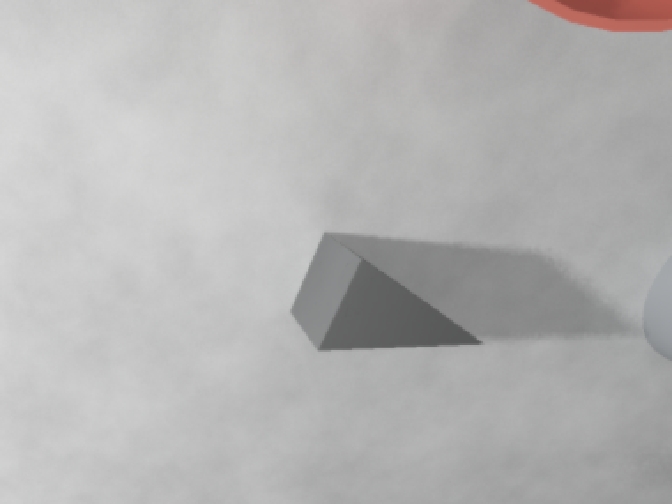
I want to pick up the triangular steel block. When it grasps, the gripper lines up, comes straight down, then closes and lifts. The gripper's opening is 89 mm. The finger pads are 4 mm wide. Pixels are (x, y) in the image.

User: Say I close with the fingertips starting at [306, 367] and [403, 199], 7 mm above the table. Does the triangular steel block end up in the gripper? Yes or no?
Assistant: Yes
